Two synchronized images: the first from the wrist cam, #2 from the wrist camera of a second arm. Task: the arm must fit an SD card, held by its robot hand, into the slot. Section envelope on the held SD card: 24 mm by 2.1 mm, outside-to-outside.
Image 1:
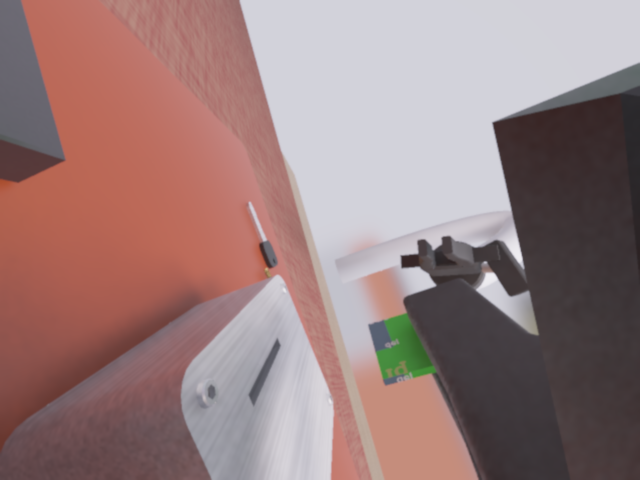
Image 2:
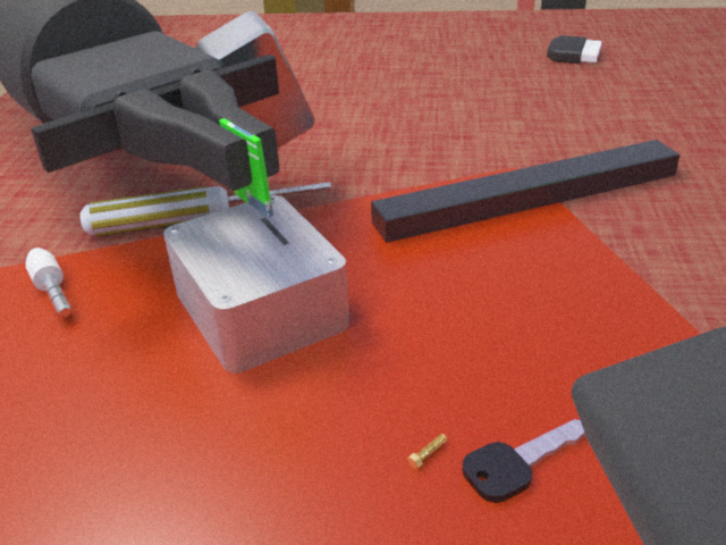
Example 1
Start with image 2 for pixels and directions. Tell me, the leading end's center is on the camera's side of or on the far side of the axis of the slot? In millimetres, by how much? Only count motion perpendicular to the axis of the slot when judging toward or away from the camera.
18.4 mm to the camera's side

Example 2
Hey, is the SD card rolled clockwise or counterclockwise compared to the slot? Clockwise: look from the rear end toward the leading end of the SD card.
Counterclockwise

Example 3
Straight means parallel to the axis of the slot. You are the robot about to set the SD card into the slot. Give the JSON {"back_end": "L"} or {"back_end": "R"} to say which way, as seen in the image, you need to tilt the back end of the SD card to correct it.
{"back_end": "R"}

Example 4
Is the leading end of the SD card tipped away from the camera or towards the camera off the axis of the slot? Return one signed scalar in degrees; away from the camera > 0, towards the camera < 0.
1.5

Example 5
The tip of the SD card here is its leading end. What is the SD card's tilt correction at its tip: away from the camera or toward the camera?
The tip needs 1.5° toward the camera.
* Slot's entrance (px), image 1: (267, 365)
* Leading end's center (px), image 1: (375, 350)
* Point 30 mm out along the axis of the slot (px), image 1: (386, 326)
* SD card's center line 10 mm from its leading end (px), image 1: (408, 341)
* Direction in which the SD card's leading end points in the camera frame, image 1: [-0.94, 0.31, 0.10]
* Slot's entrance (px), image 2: (274, 230)
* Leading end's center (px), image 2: (253, 204)
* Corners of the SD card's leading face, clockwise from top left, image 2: (234, 194), (238, 192), (273, 215), (269, 217)
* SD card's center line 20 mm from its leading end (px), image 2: (244, 158)
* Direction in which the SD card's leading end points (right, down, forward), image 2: [0.08, 0.79, 0.61]
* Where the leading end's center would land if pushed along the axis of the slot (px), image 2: (260, 257)
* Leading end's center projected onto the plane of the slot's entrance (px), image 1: (297, 376)

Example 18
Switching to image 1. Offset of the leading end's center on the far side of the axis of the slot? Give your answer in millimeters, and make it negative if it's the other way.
19.1

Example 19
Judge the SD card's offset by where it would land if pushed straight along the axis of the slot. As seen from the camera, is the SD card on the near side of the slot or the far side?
far
